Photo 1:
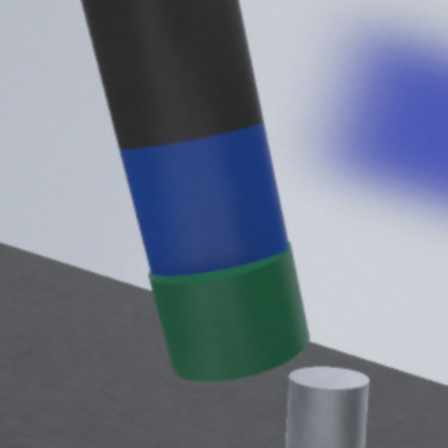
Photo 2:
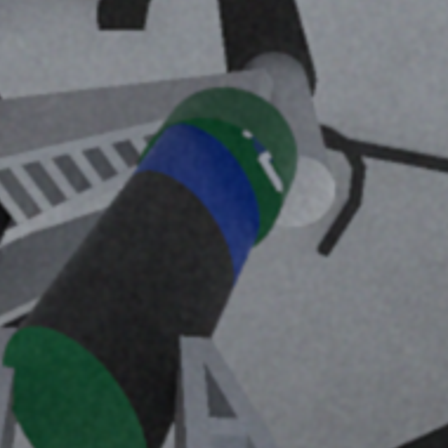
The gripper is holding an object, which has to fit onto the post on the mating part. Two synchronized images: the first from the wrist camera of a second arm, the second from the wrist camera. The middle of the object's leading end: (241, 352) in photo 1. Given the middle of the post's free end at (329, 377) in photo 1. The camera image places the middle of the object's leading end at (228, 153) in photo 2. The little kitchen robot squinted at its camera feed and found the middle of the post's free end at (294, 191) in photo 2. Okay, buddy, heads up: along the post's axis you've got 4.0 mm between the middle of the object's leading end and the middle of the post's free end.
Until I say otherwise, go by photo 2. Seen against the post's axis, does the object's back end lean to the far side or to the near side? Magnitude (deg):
9° to the near side
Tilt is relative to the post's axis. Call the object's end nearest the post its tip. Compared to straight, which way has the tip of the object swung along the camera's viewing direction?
Away from the camera
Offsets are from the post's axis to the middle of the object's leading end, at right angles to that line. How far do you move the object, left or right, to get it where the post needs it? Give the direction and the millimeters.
8.4 mm right
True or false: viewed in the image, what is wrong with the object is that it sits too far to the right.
False
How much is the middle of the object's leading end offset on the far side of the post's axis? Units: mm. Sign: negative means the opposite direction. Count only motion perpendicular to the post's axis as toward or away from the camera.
-9.9
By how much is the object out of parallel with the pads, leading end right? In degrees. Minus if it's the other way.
15
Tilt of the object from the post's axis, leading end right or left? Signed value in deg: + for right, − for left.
13
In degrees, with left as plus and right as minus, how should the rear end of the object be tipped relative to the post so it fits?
-13°
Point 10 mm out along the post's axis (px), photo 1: (333, 309)
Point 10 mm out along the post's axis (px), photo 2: (302, 227)
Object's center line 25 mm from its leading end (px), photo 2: (188, 222)
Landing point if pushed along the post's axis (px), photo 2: (226, 139)
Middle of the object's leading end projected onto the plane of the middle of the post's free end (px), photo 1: (240, 380)
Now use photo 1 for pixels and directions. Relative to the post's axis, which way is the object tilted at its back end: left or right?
Left
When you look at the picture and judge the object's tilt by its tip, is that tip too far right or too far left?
The tip is too far right.
